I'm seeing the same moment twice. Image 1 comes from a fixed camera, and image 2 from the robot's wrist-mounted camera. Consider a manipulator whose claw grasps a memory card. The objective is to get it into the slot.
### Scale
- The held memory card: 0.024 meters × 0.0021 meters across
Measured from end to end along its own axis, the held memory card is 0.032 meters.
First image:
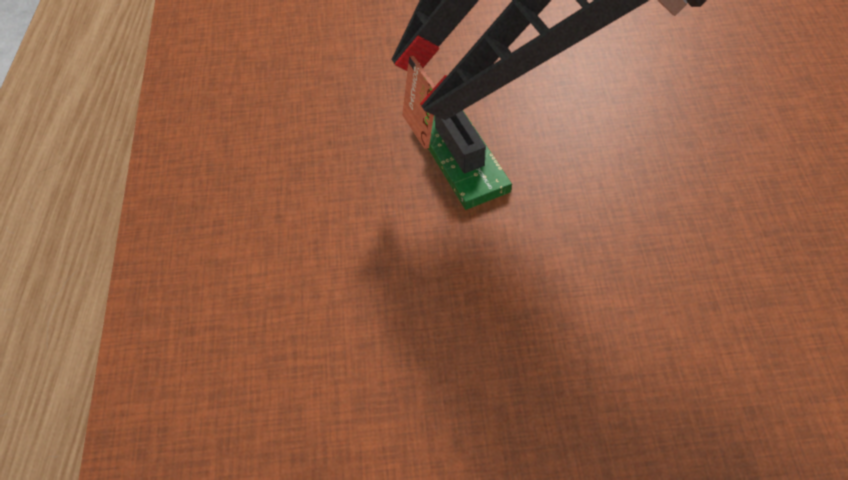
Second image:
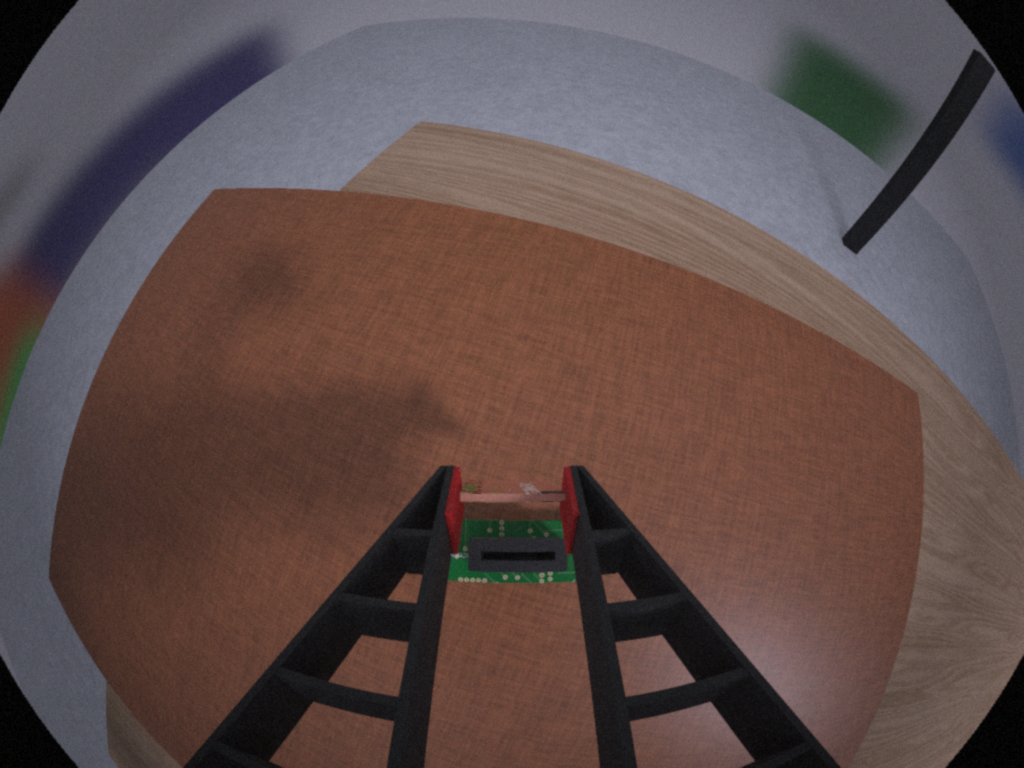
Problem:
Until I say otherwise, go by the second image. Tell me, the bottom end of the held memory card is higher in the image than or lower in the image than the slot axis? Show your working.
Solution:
Leading end at (506, 483), slot at (517, 556)
Gap along the axis ≈ 12.1 mm
Pushed straight in, it lands at (507, 487)
Its miss has a component of 69.3 px toward the top of the picture
Scale that way ≈ 2.89 px/mm
Offset = 69.3 / 2.89 = 24.0 mm
Final answer: Higher
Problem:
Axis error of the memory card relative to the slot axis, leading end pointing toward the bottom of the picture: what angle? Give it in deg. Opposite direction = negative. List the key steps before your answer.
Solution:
Leading end at (506, 483)
30 mm back along its center line: (512, 496)
If it were straight, that would be at (504, 470)
The difference has a component of 25.7 px toward the bottom of the picture
At about 4.3 px/mm, that's 25.7 / 4.3 = 6.0 mm
Its tail end leans asin(6.0 / 30) = 12° that way, so its leading end points toward the top of the picture
Final answer: -12
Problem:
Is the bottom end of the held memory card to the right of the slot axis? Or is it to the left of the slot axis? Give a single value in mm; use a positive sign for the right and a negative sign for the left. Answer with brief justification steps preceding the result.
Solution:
Leading end at (506, 483), slot at (517, 556)
Gap along the axis ≈ 12.1 mm
Pushed straight in, it lands at (507, 487)
Its miss has a component of 10.7 px to the left
Scale that way ≈ 2.96 px/mm
Offset = 10.7 / 2.96 = 3.6 mm
Final answer: -3.6
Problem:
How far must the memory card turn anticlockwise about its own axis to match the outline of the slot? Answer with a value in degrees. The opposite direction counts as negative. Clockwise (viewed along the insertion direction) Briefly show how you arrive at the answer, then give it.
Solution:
Across its leading end, its midline runs from (468, 483) to (545, 483)
Matched to the slot, that would run from (468, 482) to (545, 483)
So it's rolled about 1° anticlockwise
Final answer: -1
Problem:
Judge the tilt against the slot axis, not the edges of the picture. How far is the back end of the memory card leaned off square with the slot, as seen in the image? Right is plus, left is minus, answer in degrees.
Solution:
4°
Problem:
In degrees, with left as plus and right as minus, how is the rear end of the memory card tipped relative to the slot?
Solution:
-4°
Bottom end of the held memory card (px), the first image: (415, 131)
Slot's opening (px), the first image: (459, 126)
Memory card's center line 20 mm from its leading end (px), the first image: (420, 95)
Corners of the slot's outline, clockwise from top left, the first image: (445, 110), (451, 107), (474, 143), (468, 145)
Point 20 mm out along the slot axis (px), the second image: (519, 563)
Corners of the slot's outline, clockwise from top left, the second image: (481, 551), (554, 551), (554, 559), (480, 559)
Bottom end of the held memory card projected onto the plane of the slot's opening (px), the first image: (416, 149)
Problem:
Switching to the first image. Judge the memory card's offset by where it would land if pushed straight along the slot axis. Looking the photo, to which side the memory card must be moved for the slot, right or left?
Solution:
Right
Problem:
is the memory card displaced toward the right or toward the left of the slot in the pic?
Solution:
toward the left
